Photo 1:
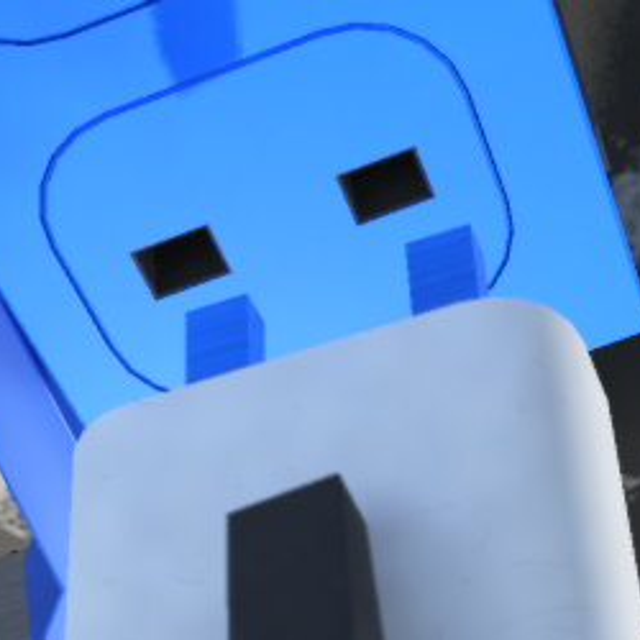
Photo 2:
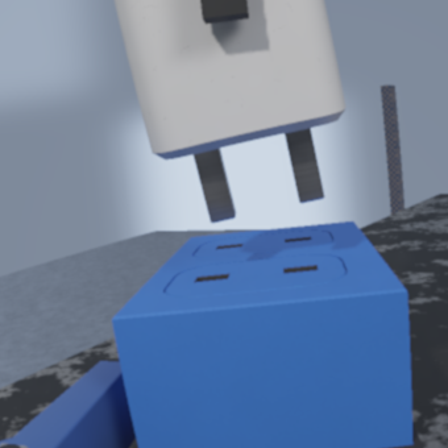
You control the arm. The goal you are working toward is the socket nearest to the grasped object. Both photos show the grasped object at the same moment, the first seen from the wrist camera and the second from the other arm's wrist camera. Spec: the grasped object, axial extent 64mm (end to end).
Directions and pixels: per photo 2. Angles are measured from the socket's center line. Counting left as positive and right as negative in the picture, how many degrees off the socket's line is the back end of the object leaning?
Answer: 7°
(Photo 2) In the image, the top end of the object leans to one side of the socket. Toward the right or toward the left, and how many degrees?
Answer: Toward the left, 7°
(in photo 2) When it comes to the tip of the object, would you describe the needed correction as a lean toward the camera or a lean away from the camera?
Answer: Toward
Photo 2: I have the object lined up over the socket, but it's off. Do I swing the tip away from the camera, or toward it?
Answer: Toward the camera.
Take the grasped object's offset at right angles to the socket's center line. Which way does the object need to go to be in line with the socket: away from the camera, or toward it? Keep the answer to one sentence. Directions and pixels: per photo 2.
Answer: It needs to go toward the camera.
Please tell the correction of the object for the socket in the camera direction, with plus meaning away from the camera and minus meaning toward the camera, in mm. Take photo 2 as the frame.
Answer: -1.4 mm
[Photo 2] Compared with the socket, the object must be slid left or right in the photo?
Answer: Left
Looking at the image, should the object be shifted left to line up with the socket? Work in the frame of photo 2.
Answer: Yes
